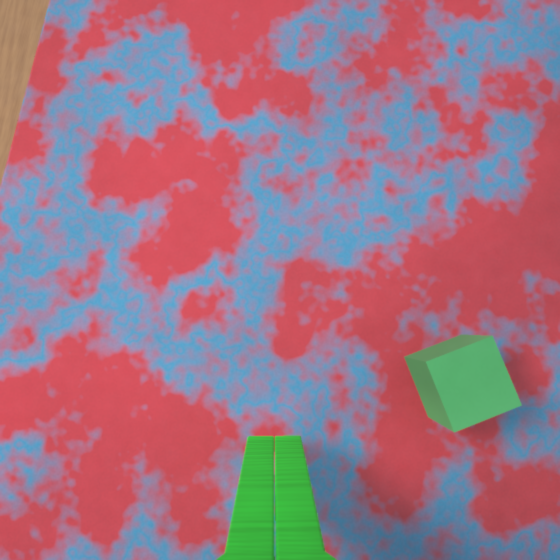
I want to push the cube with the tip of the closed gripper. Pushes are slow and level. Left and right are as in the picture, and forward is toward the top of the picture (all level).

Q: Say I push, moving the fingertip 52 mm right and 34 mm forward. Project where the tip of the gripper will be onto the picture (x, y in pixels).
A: [441, 353]

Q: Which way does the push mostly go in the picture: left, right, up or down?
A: right

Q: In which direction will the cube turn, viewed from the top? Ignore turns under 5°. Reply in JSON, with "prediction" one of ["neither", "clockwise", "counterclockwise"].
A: {"prediction": "clockwise"}
